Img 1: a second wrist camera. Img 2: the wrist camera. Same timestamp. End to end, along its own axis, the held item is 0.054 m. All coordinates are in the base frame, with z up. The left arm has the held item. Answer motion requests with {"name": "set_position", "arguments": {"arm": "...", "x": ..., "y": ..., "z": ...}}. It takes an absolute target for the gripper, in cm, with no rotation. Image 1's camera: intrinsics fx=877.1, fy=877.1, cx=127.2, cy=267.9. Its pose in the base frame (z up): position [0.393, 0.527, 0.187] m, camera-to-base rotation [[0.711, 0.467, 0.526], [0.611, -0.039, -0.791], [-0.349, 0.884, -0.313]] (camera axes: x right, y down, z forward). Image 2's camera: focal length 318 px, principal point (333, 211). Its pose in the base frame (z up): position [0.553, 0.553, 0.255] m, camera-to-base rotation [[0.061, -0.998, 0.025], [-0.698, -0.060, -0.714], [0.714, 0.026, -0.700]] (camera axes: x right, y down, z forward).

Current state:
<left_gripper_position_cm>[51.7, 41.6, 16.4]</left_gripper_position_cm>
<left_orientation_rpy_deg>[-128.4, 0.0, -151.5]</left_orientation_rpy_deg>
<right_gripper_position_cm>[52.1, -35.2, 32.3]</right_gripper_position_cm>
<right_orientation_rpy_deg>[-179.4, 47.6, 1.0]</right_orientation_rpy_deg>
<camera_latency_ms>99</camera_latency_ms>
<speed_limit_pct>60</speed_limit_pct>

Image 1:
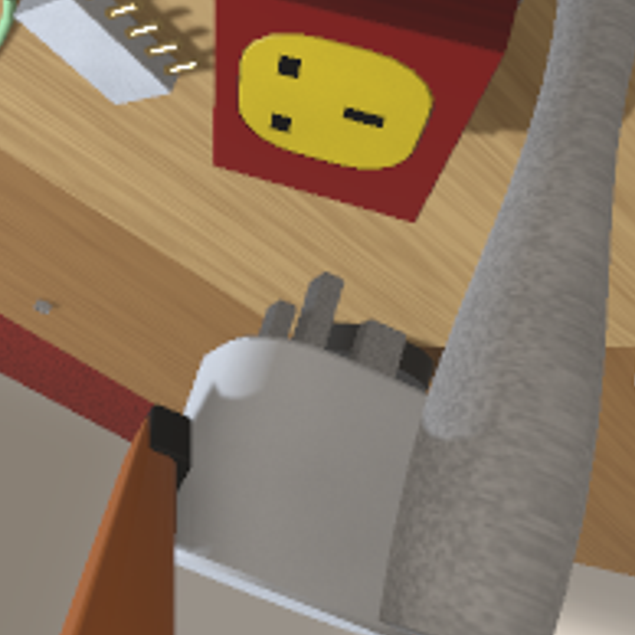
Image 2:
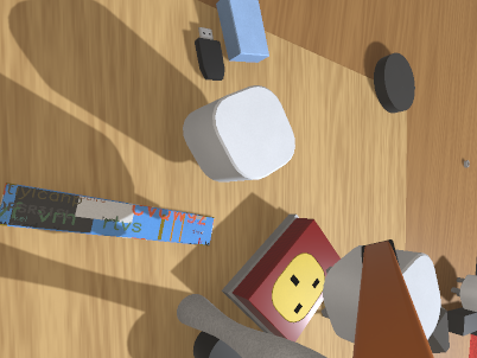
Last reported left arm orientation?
[-128.4, 0.0, -151.5]
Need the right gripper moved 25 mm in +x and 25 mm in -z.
{"name": "set_position", "arguments": {"arm": "right", "x": 54.6, "y": -35.2, "z": 29.8}}
